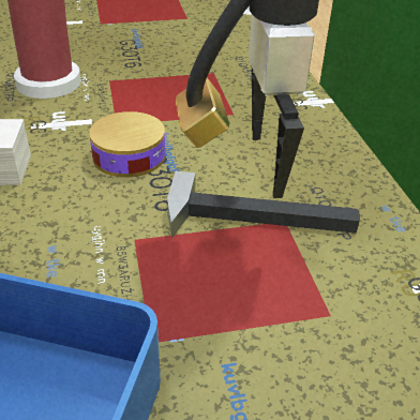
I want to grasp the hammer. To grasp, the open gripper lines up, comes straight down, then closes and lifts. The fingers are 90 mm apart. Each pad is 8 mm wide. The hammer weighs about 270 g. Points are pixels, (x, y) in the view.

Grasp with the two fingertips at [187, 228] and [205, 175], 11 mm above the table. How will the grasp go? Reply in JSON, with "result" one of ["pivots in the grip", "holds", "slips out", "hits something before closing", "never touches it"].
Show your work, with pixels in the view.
Way in: clear.
The fingers overlap it by 5 mm from their tips.
Width at the pads: 19 mm
Once gripped, the pads press on it head-on.
Weight: about 270 g
Center of mass: [191, 200], 7 mm horizontally from the middle of where it's gripped
The pads can hold that.
Answer: {"result": "holds"}
